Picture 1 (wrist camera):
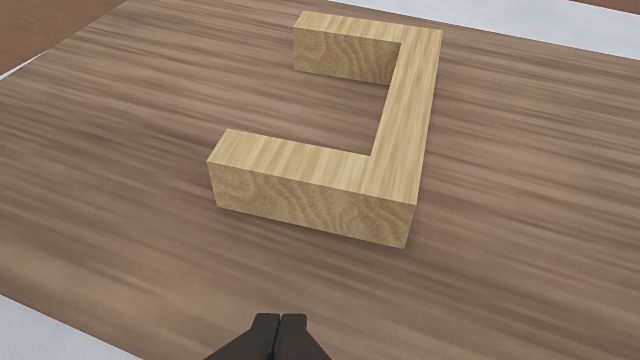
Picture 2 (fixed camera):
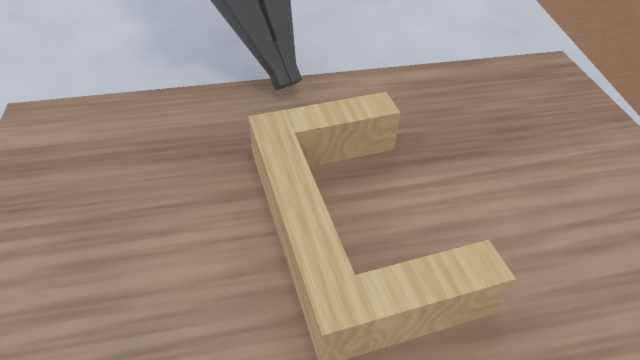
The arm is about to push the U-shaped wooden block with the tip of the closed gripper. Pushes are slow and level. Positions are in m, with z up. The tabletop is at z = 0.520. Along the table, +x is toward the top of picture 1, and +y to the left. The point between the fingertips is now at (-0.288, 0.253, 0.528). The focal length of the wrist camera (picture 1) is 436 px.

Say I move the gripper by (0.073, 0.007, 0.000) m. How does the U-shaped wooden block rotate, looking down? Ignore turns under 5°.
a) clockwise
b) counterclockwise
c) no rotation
a
